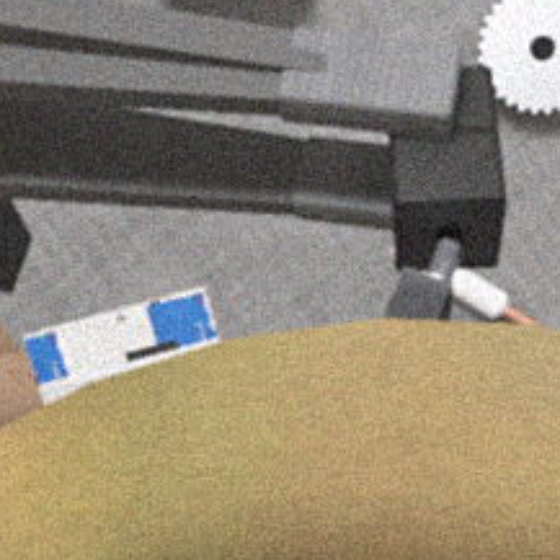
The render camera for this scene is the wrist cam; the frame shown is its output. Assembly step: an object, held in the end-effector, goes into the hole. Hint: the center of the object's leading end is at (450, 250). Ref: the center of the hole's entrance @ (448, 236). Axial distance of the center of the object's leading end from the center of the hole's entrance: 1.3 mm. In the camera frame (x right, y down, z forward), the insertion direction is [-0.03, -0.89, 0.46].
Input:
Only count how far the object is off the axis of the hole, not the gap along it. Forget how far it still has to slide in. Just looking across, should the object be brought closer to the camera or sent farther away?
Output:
closer
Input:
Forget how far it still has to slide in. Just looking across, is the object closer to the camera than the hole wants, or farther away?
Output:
farther away
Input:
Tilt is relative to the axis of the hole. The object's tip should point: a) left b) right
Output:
a
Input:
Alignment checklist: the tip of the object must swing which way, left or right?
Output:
left
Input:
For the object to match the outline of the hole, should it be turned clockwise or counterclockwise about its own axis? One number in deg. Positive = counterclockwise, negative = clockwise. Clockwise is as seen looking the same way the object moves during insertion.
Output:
0
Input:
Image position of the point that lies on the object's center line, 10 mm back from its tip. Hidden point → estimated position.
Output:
(425, 308)
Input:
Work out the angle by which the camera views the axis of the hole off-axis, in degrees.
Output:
57 degrees
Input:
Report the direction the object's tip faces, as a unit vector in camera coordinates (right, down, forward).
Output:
[0.37, -0.82, 0.43]
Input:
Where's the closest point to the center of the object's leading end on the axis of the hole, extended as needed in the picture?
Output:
(449, 244)
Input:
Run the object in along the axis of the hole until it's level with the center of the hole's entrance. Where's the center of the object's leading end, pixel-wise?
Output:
(449, 242)
